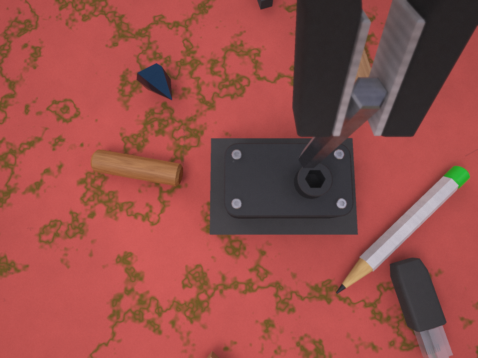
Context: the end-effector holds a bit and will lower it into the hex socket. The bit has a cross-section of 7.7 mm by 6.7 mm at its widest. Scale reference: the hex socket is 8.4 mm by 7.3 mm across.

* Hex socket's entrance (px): [315, 178]
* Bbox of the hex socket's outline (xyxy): [305, 170, 325, 187]
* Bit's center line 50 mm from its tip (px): [351, 112]
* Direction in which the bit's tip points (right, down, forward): [0.00, 0.16, 0.99]
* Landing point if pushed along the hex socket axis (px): [302, 165]

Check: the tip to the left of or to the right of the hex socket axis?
Left

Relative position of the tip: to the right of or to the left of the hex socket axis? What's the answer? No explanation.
Left

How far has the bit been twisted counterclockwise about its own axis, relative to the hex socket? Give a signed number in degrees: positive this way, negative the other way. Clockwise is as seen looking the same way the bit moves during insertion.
0

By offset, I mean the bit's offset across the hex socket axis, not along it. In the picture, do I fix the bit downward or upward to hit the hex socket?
Fix it downward in the picture.

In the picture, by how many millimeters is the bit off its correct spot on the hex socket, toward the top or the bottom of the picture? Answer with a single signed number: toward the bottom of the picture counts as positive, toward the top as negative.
-5.7 mm
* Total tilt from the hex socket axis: 0°
